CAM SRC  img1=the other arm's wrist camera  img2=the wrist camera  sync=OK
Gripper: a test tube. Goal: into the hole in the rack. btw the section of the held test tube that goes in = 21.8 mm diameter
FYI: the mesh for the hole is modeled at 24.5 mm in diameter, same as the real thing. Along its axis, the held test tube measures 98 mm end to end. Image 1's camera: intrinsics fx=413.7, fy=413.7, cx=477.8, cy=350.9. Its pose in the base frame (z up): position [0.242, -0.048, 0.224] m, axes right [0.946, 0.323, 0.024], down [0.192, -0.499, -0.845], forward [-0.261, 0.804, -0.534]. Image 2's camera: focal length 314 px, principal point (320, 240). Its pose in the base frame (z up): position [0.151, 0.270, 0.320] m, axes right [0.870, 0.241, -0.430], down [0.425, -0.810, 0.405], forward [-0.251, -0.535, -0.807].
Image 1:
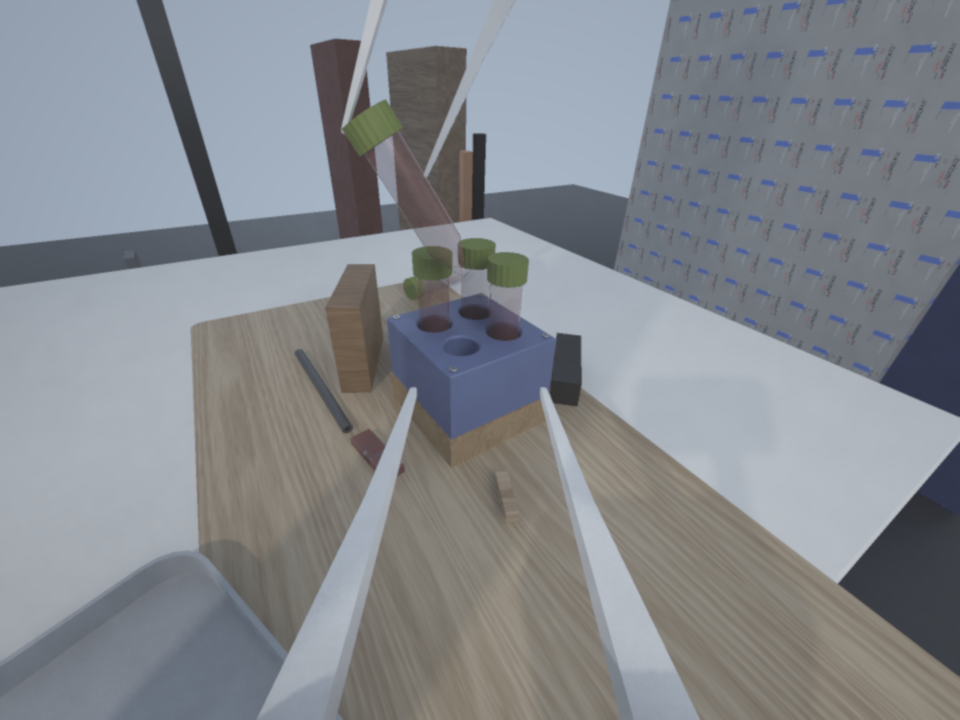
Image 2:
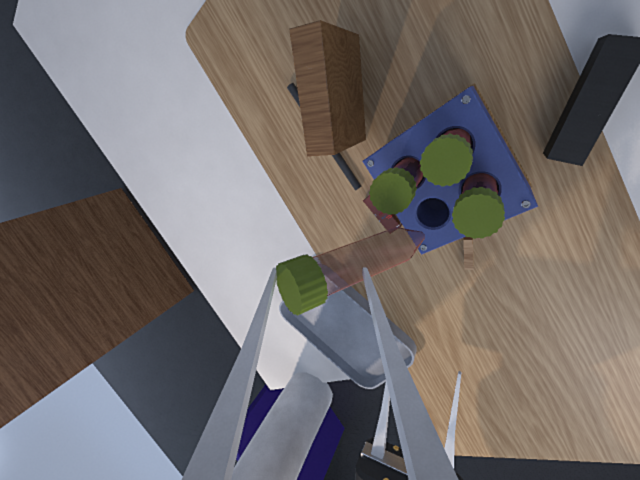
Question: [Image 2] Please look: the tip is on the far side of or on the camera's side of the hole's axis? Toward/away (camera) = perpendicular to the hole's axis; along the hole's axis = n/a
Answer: camera's side
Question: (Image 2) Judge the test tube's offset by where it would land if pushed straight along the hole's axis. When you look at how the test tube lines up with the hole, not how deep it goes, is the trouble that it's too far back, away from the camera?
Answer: No
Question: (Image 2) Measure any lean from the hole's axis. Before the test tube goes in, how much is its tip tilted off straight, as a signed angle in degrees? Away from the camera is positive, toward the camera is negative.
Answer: -9°
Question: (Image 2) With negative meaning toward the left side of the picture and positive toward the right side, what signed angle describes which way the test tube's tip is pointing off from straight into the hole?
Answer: +30°
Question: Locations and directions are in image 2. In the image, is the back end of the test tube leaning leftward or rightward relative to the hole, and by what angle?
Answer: Leftward, 30°
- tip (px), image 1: (461, 272)
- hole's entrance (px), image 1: (461, 345)
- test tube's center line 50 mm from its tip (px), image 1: (416, 199)
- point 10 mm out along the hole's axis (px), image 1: (461, 332)
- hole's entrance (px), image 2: (432, 213)
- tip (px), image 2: (421, 235)
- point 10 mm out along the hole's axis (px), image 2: (430, 218)
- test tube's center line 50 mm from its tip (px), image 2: (362, 259)
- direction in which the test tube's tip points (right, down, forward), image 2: [0.83, -0.28, 0.48]
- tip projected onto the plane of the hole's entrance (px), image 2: (432, 209)
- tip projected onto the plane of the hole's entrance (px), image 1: (461, 342)
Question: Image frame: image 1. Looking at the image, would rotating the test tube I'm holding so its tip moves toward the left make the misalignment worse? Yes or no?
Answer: No
